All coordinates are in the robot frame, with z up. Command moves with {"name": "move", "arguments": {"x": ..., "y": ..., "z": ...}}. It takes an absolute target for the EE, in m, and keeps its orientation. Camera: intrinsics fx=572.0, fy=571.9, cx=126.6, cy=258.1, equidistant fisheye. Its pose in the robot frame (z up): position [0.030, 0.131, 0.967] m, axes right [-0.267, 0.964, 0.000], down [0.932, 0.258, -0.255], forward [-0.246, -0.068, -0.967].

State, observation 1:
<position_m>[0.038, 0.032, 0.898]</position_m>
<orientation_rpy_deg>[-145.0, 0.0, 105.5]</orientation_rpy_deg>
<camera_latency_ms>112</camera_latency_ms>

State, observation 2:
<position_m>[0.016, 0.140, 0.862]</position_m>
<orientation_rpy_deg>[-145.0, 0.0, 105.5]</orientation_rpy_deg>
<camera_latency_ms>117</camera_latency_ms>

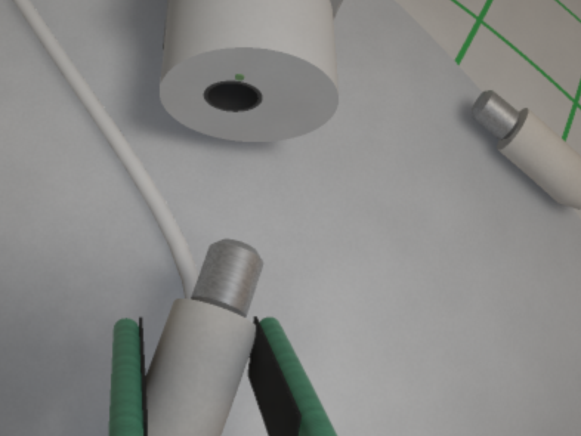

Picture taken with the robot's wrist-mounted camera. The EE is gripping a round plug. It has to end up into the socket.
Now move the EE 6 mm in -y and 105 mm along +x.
{"name": "move", "arguments": {"x": 0.121, "y": 0.134, "z": 0.862}}
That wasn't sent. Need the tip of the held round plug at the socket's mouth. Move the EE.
{"name": "move", "arguments": {"x": -0.019, "y": 0.132, "z": 0.857}}
